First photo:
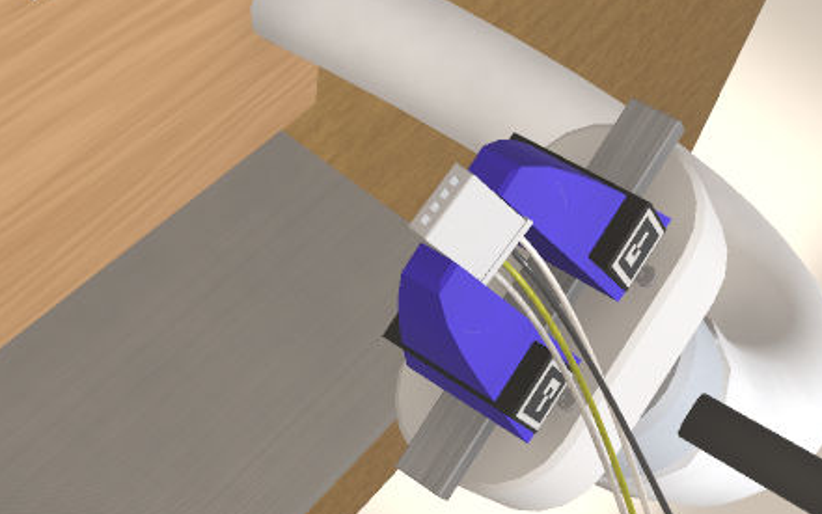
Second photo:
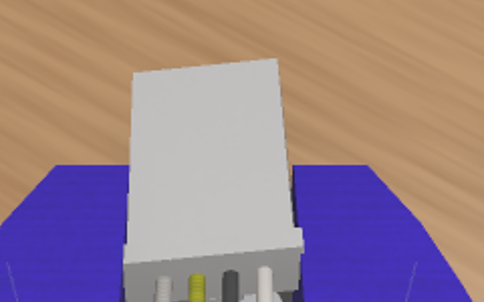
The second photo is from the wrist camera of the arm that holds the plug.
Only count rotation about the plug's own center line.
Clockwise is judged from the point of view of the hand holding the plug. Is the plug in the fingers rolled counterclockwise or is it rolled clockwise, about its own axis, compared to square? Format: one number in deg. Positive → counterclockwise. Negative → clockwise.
7

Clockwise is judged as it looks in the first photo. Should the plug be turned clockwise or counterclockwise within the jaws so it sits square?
counterclockwise

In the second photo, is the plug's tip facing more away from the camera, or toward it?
away
